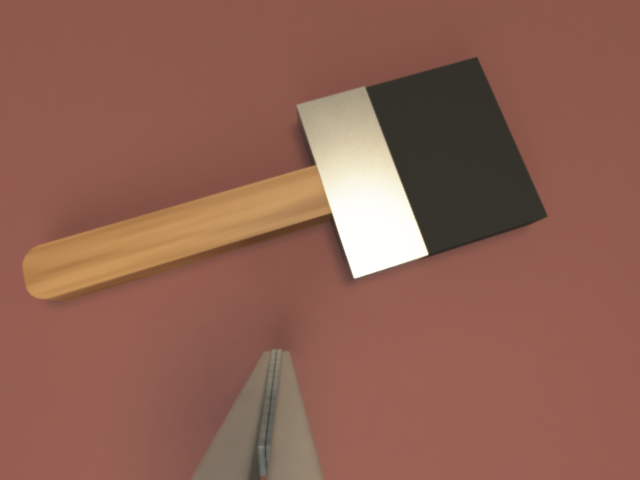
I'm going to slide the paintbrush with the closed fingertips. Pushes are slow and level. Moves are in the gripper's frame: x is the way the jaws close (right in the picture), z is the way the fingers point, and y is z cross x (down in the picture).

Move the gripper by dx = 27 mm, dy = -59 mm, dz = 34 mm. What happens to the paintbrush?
It slides along with almost no turn.

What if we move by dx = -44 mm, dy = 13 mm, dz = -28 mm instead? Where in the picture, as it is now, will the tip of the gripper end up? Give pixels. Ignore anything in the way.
(109, 464)
